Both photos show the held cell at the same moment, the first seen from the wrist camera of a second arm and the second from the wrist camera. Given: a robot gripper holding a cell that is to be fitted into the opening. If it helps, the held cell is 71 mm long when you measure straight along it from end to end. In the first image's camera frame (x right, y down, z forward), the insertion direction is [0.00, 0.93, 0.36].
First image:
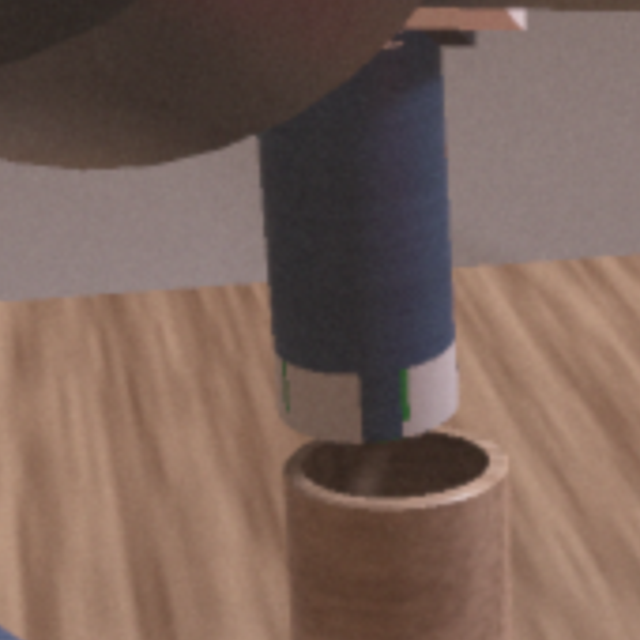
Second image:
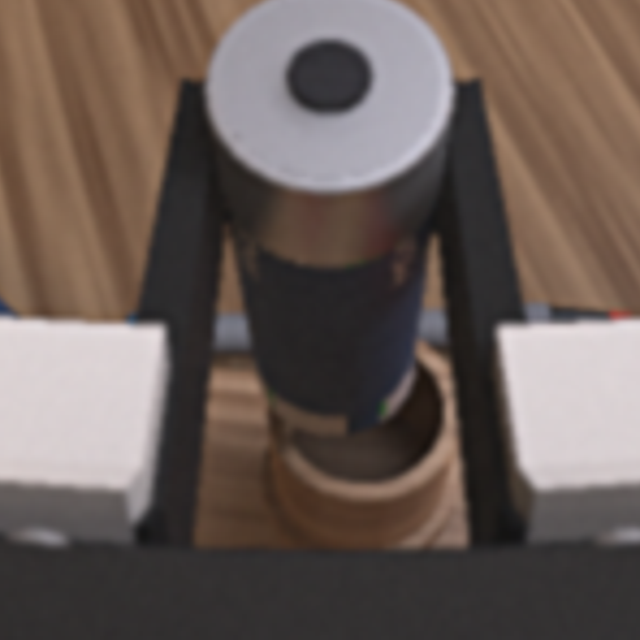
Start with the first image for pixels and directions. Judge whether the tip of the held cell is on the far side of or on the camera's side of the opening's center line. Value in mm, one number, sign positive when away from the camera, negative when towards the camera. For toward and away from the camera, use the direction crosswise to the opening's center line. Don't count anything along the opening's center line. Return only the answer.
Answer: 5.9
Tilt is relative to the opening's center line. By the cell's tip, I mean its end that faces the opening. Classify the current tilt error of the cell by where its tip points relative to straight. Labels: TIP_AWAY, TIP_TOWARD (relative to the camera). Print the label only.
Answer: TIP_AWAY
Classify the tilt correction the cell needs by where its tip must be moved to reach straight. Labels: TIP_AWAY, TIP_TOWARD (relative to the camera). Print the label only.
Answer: TIP_TOWARD
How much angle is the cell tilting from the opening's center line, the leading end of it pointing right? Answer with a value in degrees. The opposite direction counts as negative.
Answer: 1
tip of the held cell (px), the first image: [368, 408]
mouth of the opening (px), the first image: [395, 462]
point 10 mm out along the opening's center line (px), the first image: [392, 381]
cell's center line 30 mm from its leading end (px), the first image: [353, 163]
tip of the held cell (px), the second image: [334, 362]
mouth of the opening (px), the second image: [364, 409]
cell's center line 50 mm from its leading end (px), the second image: [331, 190]
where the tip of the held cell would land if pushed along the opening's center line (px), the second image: [333, 375]
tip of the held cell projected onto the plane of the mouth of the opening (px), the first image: [369, 445]
